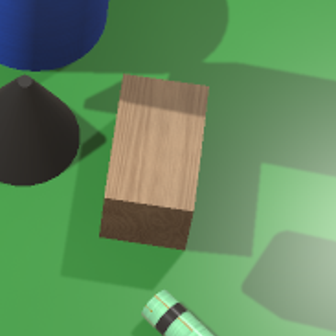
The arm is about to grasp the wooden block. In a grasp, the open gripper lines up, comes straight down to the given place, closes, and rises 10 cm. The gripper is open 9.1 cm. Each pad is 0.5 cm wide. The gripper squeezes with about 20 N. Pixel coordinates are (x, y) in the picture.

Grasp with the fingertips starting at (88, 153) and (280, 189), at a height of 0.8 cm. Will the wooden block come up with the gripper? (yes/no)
yes
